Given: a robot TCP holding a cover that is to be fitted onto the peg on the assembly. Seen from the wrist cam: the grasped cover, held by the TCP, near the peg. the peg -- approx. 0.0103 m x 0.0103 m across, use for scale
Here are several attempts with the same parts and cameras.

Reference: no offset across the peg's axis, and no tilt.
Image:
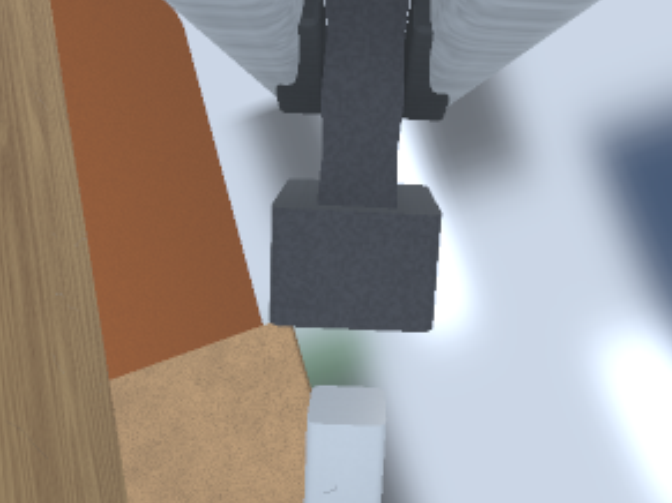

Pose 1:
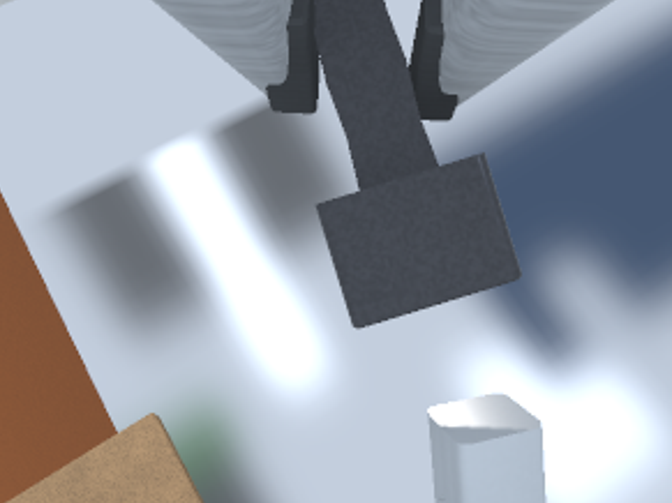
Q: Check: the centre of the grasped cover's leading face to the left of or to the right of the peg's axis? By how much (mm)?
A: 4.9 mm left

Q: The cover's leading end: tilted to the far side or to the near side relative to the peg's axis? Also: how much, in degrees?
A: 6.3° to the near side

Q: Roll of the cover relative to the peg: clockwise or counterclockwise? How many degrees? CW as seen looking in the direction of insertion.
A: 15.9° clockwise
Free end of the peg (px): [482, 416]

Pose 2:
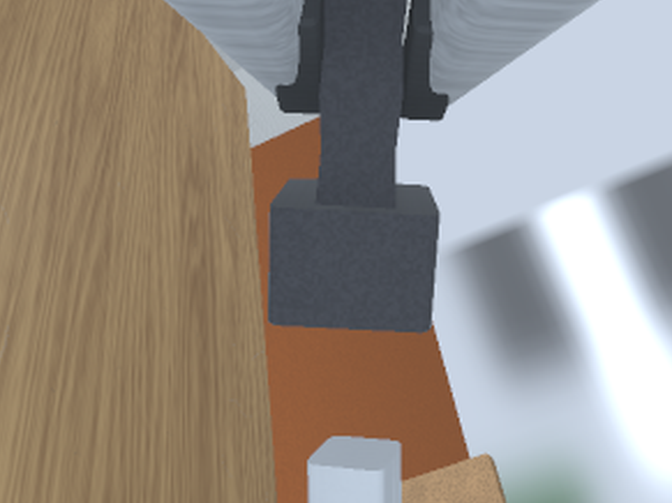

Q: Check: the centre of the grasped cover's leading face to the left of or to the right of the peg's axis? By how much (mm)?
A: 0.0 mm

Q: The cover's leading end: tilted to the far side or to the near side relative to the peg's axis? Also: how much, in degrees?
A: 11.5° to the far side

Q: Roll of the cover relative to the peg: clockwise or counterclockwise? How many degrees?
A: 16.6° counterclockwise
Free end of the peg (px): [355, 452]
